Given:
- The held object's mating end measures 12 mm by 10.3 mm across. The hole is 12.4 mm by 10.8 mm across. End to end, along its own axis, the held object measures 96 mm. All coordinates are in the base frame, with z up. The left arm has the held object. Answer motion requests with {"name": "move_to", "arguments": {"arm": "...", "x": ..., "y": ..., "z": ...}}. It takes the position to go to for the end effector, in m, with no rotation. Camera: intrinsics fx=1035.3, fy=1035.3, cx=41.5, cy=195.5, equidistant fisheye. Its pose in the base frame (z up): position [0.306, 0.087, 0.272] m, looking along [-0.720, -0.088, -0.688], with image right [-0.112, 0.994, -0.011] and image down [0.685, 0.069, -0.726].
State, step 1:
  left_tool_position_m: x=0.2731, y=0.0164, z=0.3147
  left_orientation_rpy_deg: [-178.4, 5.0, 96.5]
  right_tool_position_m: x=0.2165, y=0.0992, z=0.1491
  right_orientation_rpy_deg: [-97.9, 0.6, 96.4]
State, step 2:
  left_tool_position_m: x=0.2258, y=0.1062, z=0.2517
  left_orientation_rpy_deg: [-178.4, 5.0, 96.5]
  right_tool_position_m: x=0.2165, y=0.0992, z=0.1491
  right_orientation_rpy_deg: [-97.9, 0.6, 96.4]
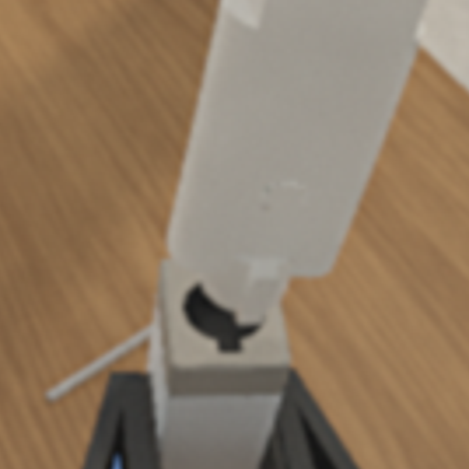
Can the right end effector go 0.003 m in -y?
{"name": "move_to", "arguments": {"arm": "right", "x": 0.2165, "y": 0.0962, "z": 0.1491}}

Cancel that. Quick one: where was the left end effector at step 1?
x=0.2731, y=0.0164, z=0.3147

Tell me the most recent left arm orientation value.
[-178.4, 5.0, 96.5]
